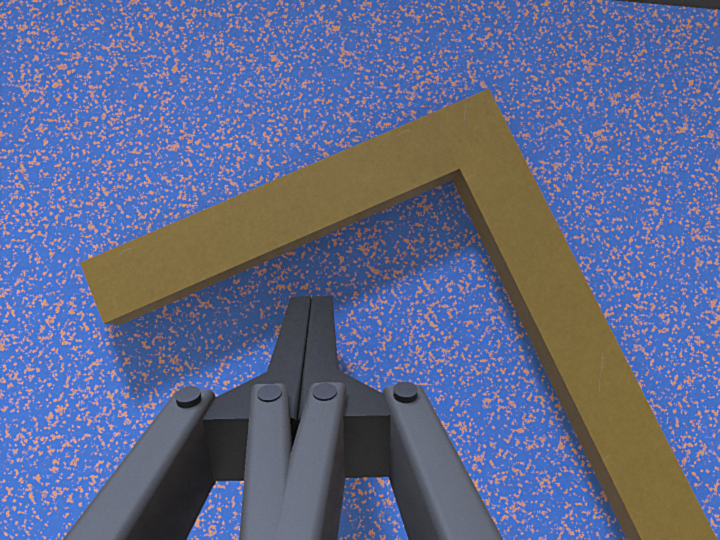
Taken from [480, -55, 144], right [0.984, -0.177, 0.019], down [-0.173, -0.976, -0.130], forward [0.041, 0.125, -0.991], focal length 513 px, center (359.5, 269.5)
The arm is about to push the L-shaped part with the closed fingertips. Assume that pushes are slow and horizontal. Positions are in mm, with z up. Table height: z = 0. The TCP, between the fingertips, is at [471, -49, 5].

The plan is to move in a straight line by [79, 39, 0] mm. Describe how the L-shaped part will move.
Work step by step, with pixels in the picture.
The push goes from [312, 321] to [563, 136].
In the picture, it goes mostly right.
The center of mass is at [435, 275].
The push's line passes above the center of mass.
Pushing right, above the center of mass, turns it clockwise.
Answer: It slides, and turns clockwise by about 20° (seen from above).

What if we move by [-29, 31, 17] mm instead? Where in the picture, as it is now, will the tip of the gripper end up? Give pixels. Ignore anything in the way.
[167, 213]
